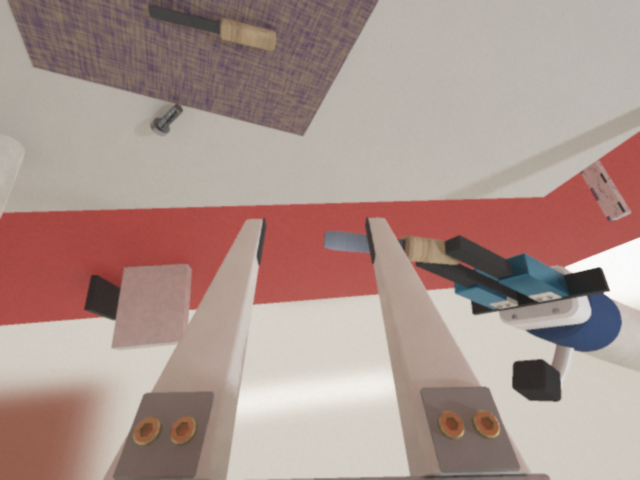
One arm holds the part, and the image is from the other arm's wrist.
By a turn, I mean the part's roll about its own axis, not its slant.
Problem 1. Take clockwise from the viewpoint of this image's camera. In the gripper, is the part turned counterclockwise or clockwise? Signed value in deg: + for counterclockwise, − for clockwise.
-19

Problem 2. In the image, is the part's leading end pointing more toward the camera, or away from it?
toward

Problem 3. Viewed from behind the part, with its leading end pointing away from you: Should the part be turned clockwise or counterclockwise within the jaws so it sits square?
clockwise
